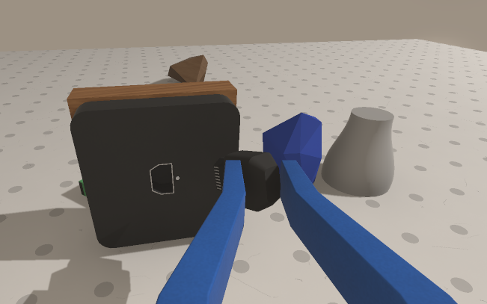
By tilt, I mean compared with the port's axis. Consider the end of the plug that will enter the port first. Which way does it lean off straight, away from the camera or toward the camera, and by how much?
Away from the camera, 14°
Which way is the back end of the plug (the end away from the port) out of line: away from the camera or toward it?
Toward it
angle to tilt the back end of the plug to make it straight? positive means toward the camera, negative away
-14°
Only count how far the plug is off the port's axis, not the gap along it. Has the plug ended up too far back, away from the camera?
No
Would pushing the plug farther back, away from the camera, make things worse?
No
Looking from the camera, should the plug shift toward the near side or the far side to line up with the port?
Far side
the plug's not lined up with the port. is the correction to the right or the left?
to the left
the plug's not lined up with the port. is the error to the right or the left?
to the right
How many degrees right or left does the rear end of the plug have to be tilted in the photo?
29° left.
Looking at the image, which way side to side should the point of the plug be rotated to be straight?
Right
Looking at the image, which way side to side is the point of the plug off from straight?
Left
